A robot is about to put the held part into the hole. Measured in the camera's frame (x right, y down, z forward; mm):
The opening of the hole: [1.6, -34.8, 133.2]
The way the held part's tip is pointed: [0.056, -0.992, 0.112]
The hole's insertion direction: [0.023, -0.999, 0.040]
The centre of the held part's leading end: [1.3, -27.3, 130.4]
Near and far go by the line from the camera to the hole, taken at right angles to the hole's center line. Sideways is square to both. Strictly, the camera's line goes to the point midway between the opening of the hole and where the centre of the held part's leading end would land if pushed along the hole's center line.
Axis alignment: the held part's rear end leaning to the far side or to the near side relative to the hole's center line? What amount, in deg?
Near side, 4 degrees

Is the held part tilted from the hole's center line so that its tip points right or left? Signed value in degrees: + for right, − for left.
+2

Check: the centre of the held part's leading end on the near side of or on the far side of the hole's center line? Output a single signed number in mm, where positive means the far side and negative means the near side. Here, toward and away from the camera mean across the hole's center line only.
-2
